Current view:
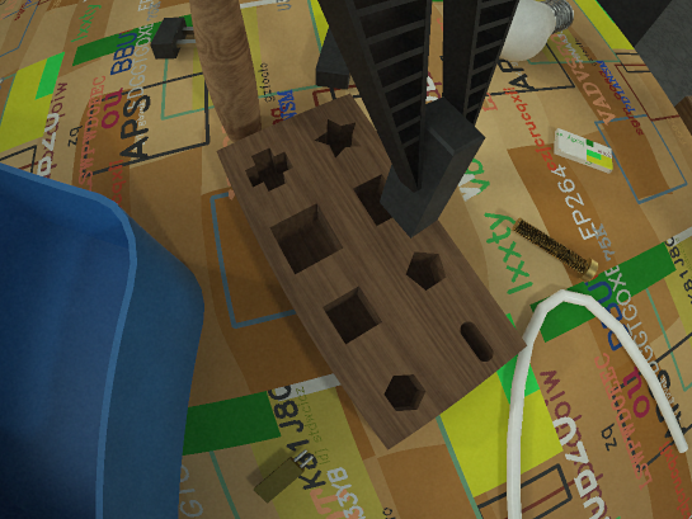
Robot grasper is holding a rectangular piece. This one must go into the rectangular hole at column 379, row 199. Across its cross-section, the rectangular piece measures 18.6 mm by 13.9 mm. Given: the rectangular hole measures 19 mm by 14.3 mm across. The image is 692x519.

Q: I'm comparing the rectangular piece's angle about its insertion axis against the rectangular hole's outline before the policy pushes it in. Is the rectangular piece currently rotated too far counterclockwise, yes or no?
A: Yes.
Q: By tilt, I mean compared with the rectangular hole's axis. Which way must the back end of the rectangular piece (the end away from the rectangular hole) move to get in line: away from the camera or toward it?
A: Toward it
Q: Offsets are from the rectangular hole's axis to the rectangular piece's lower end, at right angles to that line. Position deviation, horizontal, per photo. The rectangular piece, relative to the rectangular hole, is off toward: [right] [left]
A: Right
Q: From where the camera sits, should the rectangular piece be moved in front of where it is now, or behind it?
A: behind
